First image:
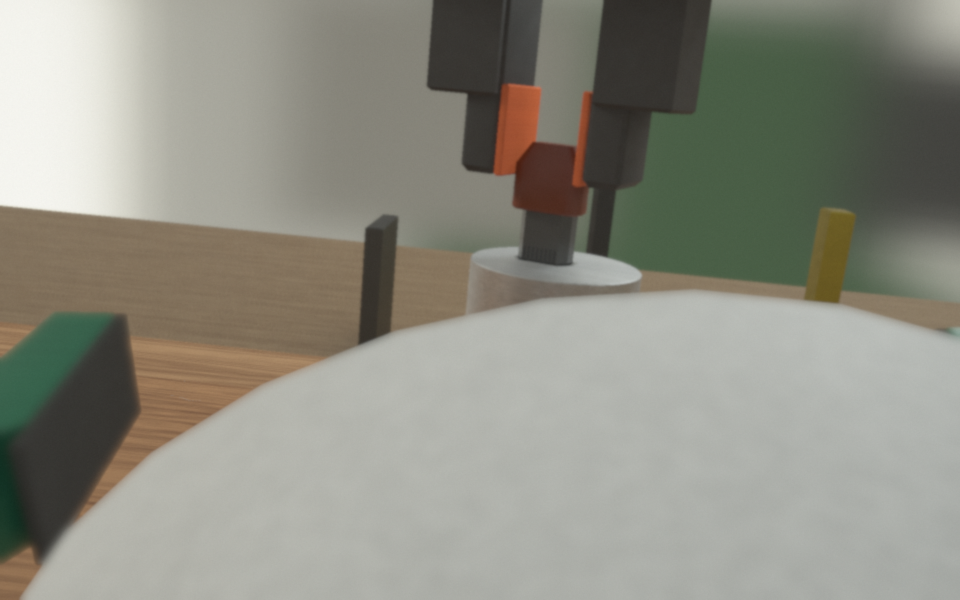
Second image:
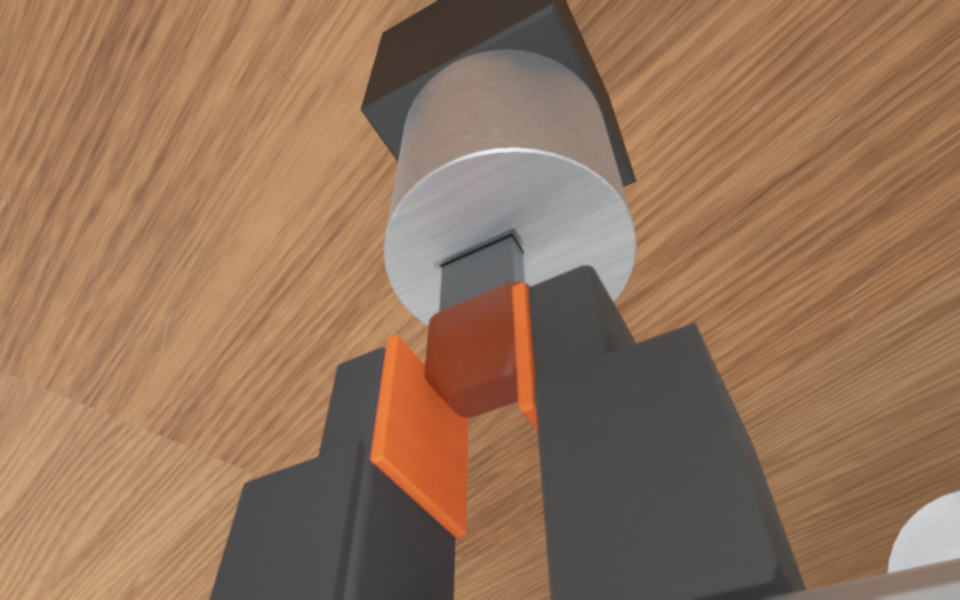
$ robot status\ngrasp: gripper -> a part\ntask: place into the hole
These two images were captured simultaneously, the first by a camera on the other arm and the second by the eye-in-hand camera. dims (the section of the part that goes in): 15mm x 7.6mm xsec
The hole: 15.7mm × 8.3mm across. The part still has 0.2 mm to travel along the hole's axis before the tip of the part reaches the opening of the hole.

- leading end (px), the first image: [543, 260]
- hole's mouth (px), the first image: [543, 260]
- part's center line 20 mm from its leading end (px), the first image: [550, 189]
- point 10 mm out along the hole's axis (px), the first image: [547, 225]
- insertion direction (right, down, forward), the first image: [-0.09, 0.97, 0.24]
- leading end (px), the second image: [485, 265]
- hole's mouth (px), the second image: [485, 264]
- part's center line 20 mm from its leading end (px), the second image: [486, 340]
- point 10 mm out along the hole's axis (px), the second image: [485, 299]
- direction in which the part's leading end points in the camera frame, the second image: [0.01, -0.66, 0.75]
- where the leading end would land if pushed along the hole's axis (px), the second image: [485, 265]
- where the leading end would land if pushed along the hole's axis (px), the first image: [543, 260]

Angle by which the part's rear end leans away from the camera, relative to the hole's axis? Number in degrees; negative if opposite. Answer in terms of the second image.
0

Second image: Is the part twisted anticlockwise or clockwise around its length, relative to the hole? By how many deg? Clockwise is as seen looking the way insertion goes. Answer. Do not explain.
0 degrees
